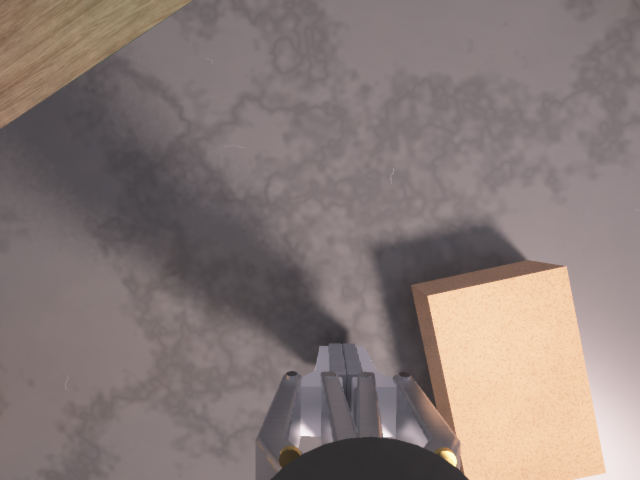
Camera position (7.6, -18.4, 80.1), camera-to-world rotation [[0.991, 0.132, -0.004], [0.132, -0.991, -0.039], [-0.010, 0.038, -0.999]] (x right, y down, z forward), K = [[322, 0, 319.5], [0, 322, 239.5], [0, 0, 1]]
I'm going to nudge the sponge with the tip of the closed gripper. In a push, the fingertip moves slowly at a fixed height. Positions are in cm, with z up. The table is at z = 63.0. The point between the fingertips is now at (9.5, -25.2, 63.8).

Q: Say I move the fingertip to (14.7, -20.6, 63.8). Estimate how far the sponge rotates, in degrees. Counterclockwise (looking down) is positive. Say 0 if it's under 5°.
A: -31

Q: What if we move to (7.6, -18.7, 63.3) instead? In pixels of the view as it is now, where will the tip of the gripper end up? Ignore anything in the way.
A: (321, 234)
